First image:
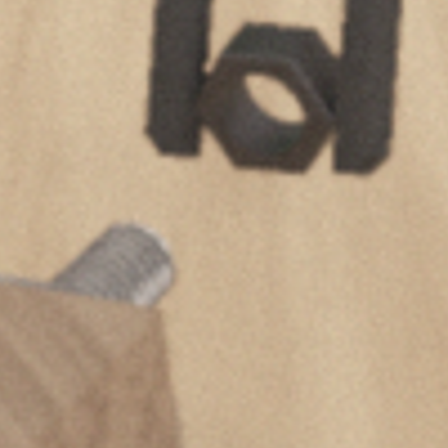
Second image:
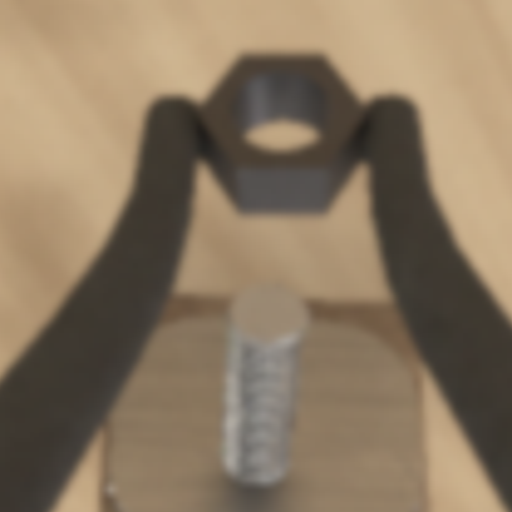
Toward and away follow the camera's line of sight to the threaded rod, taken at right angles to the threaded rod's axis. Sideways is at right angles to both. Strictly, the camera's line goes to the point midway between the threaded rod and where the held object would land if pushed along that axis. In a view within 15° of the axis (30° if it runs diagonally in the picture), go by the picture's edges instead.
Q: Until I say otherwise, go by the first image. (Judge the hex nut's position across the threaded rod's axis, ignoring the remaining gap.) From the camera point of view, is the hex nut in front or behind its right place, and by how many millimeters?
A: In front, 1.4 mm
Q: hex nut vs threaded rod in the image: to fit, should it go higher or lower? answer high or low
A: low
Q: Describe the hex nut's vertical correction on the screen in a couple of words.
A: Move it down
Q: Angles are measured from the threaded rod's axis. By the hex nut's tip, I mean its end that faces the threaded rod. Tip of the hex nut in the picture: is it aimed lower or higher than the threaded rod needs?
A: lower
